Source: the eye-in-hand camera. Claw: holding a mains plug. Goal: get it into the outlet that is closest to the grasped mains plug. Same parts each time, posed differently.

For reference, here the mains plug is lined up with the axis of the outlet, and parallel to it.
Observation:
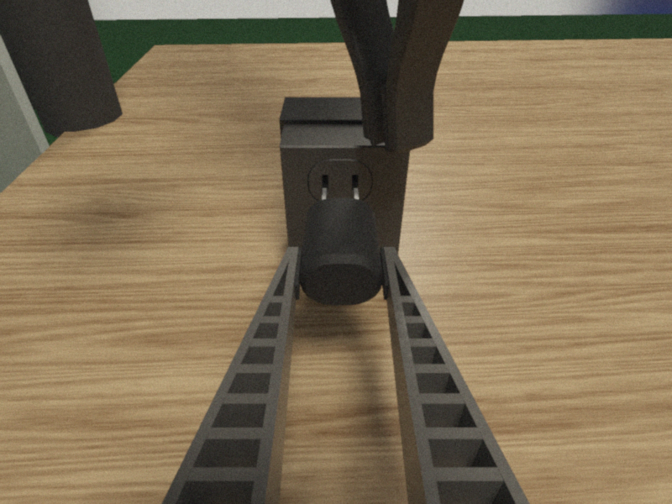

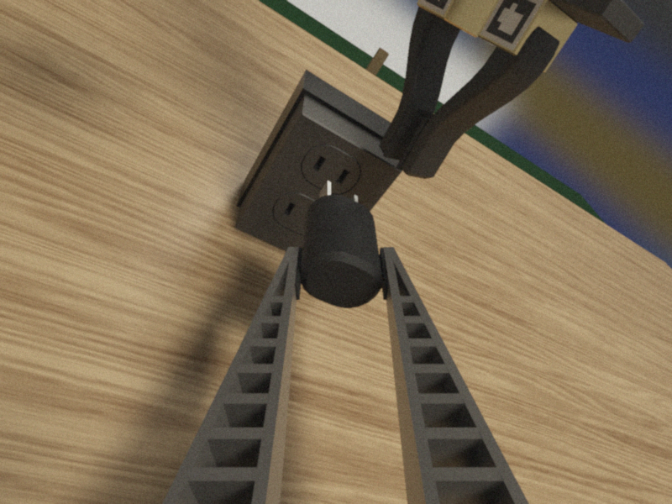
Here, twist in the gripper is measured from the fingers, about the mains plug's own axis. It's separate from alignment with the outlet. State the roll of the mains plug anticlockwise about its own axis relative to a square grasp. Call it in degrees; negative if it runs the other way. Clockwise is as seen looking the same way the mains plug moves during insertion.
-31

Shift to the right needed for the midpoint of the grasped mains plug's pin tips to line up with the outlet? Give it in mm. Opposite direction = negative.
-3.3
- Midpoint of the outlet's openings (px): (331, 170)

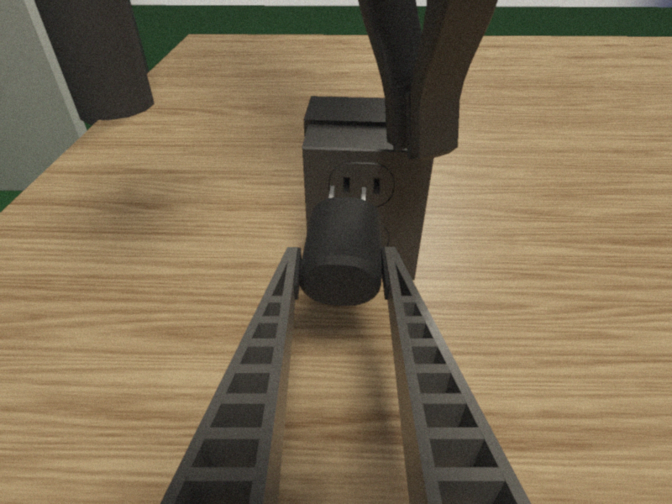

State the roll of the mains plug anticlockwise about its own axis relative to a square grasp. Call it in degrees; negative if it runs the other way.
0

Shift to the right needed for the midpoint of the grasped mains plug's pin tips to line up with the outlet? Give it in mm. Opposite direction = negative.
5.3
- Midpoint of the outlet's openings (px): (361, 185)

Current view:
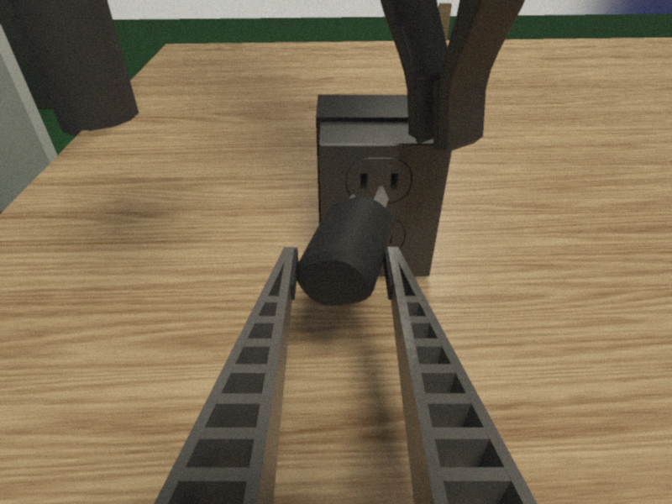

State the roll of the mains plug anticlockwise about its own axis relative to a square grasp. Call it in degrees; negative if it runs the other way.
27

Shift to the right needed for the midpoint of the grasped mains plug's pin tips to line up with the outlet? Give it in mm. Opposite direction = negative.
4.4
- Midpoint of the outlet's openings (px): (378, 181)

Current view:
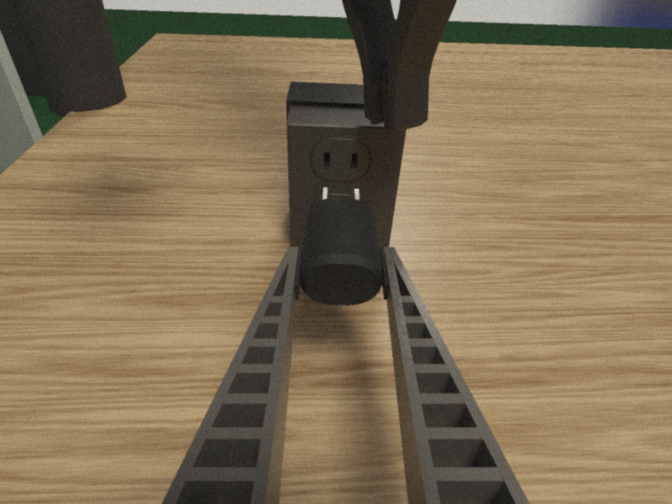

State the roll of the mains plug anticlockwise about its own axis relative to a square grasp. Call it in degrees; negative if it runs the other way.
-2

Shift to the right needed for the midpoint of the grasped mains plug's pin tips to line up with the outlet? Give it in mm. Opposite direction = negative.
0.2
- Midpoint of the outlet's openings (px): (340, 160)

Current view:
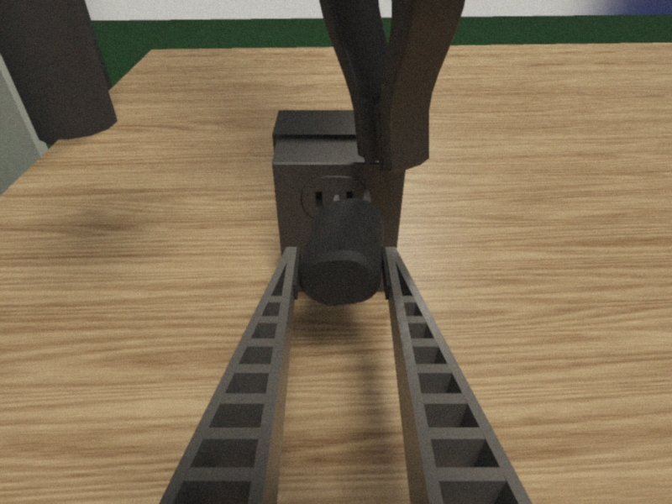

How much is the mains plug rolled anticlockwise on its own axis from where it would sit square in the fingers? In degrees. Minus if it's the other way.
15

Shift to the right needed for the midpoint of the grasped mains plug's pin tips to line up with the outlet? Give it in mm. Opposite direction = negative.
-7.9
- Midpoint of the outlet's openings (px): (334, 199)
